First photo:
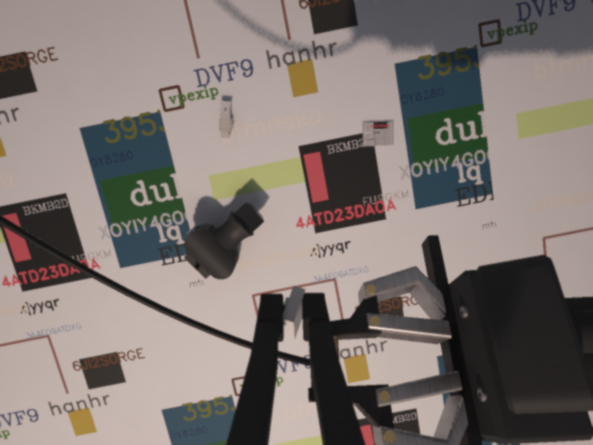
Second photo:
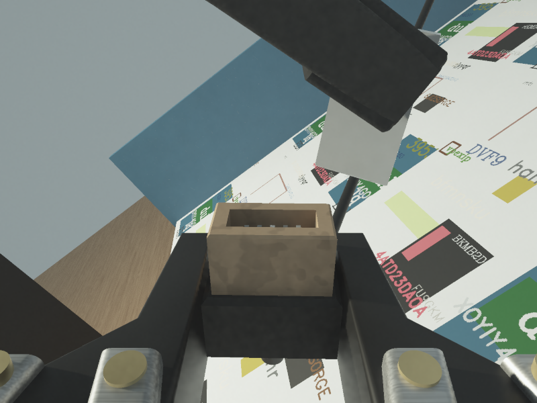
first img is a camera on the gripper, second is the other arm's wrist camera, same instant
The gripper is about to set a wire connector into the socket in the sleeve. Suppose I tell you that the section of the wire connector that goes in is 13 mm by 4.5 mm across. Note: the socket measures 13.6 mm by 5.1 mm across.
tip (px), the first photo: [294, 325]
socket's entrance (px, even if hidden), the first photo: [327, 358]
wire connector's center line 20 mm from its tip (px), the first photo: [293, 308]
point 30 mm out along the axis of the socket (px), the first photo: [333, 348]
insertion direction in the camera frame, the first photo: [0.00, 0.42, 0.91]
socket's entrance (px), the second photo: [272, 218]
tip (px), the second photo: [352, 172]
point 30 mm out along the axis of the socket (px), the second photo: [272, 0]
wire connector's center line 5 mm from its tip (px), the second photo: [359, 146]
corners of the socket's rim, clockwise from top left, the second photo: [229, 209], [316, 210], [318, 227], [225, 226]
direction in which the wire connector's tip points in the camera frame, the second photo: [-0.15, 0.87, 0.47]
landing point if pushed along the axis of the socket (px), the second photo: [351, 179]
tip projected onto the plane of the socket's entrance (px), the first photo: [294, 325]

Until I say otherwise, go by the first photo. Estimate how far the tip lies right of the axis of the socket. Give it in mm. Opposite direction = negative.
-14.1

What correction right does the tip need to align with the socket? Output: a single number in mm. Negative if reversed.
14.1

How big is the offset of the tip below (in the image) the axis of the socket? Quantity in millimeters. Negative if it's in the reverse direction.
-13.7

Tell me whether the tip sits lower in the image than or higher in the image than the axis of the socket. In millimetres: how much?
higher, 13.7 mm

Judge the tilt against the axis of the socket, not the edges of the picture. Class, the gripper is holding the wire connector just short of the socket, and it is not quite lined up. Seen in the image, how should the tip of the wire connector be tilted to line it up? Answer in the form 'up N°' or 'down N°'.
up 9°

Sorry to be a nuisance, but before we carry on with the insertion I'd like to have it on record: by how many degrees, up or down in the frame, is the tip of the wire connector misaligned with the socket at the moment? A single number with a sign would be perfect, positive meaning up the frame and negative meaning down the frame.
-9°

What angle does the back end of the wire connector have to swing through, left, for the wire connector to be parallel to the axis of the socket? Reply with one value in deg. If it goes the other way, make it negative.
-1

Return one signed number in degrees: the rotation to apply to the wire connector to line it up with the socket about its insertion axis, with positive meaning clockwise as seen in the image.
-20

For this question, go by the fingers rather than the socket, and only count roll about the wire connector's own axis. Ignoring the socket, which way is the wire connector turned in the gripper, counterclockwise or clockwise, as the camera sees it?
It's turned clockwise in the gripper.

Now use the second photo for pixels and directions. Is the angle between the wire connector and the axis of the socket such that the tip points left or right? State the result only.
left

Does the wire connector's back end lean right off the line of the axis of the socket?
yes

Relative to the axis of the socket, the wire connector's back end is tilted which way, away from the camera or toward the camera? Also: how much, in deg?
away, 1°

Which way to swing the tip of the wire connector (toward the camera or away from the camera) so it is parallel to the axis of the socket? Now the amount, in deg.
away, 1°
